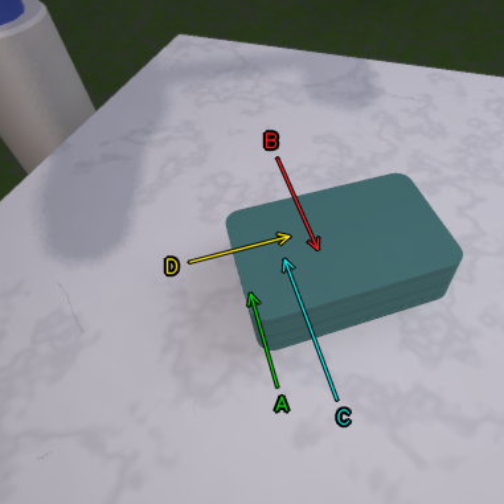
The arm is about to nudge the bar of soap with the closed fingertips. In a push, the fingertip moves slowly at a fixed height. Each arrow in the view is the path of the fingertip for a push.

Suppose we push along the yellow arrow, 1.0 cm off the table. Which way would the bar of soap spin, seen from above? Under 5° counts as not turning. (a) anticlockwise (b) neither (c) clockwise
c
